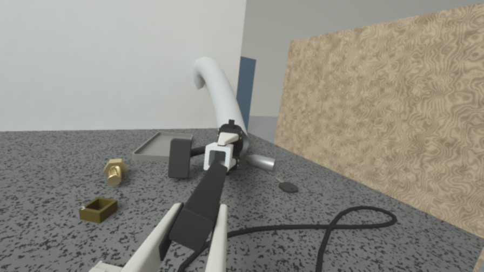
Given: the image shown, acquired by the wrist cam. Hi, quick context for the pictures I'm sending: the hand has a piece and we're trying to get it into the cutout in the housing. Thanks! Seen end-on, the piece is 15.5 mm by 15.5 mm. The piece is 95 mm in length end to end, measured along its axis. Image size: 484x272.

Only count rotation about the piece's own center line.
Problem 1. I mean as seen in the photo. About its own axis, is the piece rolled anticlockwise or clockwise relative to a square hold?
clockwise
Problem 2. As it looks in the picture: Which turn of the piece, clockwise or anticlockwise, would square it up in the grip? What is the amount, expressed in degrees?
26° anticlockwise
